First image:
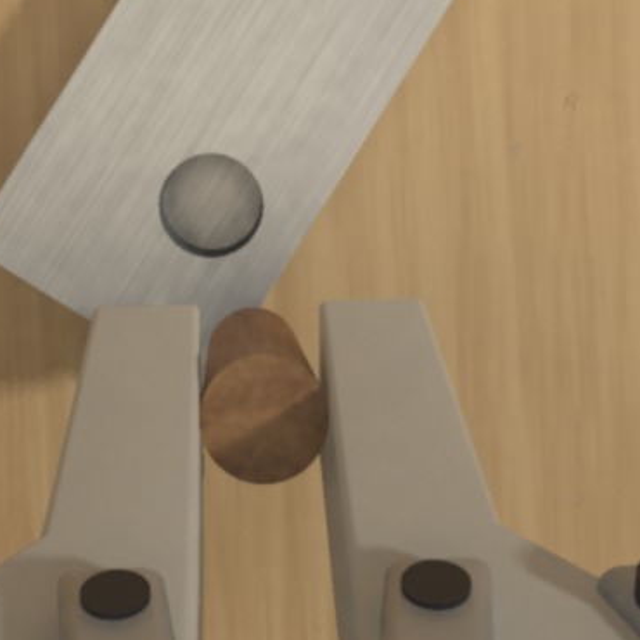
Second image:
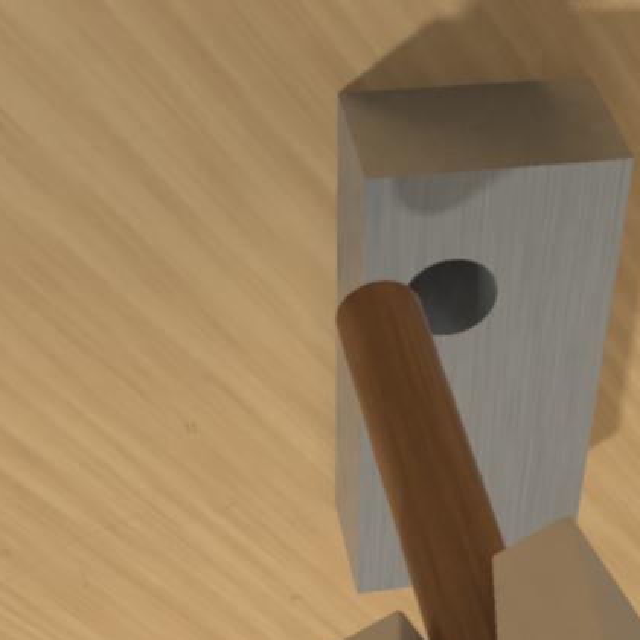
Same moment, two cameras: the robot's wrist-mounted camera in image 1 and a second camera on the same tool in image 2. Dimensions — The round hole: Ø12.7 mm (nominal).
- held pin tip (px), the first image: (253, 352)
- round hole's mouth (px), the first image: (211, 205)
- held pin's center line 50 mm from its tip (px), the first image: (261, 401)
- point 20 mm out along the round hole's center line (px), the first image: (209, 213)
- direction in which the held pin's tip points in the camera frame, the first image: [-0.03, 0.01, 1.00]
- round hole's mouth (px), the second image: (450, 297)
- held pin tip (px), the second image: (378, 314)
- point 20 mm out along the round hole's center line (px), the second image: (486, 400)
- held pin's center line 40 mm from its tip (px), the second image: (461, 572)
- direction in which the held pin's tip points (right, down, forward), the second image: [-0.26, -0.71, 0.65]
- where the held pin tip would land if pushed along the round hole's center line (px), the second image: (355, 237)
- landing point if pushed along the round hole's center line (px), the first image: (251, 337)

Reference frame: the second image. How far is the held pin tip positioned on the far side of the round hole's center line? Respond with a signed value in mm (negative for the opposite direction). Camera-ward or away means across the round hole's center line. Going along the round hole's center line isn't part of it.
-14.1

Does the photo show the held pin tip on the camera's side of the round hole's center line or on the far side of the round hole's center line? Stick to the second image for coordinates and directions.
camera's side

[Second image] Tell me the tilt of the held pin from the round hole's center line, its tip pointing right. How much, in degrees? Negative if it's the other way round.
-1

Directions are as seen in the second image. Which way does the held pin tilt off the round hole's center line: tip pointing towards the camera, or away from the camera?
towards

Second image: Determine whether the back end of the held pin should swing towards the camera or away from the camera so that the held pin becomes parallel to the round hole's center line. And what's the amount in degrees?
towards, 2°
